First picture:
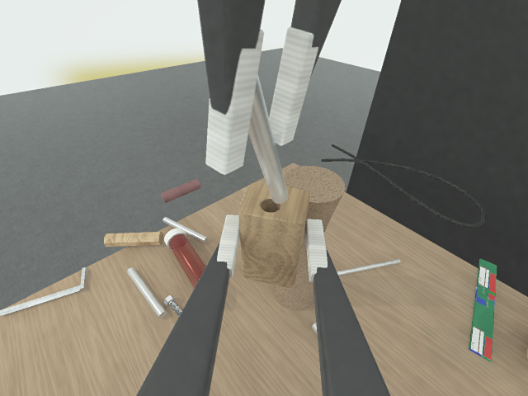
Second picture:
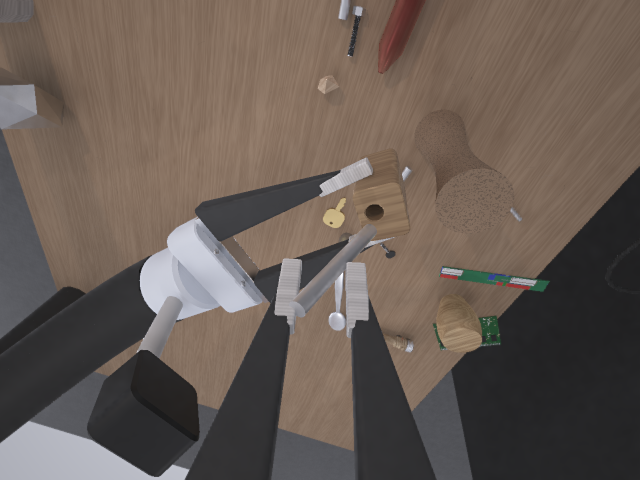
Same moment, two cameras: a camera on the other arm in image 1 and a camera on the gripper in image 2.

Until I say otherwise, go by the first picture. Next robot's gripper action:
Tilt the held peg's tail end 12 degrees to the right and 20 degrees away from the viewer, pivoting on its tip. Shift the held peg 4.4 mm to the left and 4.4 mm away from the viewer. Then push it straight in.
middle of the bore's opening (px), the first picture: (270, 204)
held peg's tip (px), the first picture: (279, 196)
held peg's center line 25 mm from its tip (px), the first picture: (270, 165)
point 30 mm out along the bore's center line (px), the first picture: (273, 155)
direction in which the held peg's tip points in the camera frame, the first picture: [0.21, 0.51, 0.84]
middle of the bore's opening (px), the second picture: (374, 213)
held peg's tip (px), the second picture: (370, 230)
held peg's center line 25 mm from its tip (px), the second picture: (350, 252)
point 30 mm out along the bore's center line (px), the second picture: (373, 242)
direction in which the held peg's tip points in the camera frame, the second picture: [0.53, -0.47, 0.71]
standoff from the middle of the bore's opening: 9.6 mm
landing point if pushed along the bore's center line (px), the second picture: (370, 221)
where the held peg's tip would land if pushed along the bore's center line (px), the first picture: (278, 210)
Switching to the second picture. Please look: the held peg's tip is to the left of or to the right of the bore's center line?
left
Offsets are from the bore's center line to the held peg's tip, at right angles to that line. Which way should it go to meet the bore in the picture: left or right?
Right
